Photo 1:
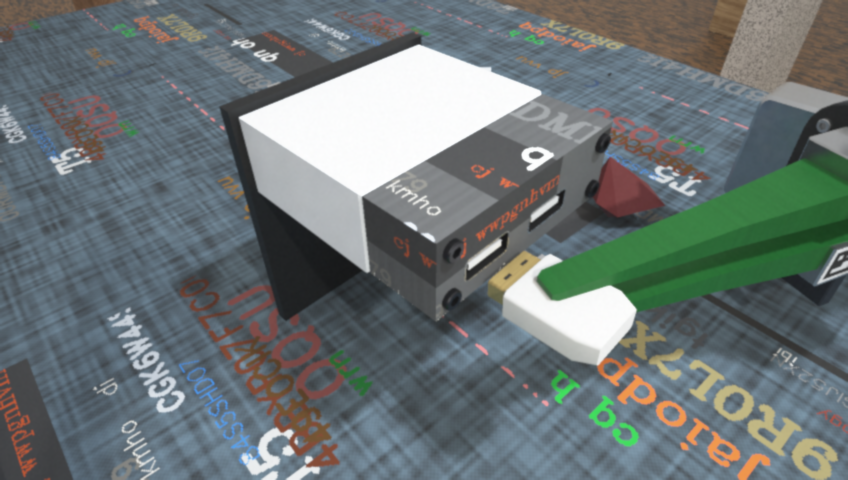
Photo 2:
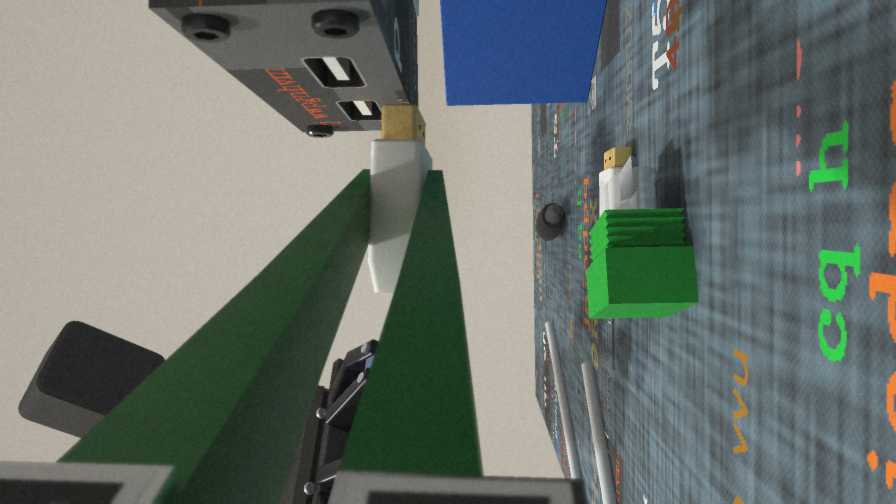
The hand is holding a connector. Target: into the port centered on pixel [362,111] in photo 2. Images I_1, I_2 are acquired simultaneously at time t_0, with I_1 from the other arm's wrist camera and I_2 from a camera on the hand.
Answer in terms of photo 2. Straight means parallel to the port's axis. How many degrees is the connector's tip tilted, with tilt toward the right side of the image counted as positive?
2.5°
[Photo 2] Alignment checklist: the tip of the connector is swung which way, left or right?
right
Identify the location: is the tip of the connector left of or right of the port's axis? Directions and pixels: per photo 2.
Right
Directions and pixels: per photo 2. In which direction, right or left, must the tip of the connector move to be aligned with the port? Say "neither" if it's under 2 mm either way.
Left
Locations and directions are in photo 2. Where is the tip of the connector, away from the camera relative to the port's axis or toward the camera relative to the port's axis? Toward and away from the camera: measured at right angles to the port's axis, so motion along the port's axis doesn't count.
Toward
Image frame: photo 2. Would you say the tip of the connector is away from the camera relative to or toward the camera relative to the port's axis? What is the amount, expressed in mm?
Toward, 8.1 mm
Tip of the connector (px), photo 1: x=506, y=272
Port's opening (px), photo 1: x=487, y=256
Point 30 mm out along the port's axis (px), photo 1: x=577, y=311
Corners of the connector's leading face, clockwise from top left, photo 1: x=487, y=280, x=525, y=249, x=523, y=265, x=487, y=297
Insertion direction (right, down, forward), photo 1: [-0.71, -0.46, 0.53]
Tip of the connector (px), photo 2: x=405, y=114
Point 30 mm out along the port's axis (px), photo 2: x=364, y=248
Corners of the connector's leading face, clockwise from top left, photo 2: x=380, y=104, x=417, y=104, x=426, y=123, x=394, y=123
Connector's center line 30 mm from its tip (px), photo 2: x=401, y=258
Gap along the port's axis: 2.5 mm
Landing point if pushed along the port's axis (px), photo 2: x=404, y=102
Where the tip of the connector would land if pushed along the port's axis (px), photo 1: x=499, y=268
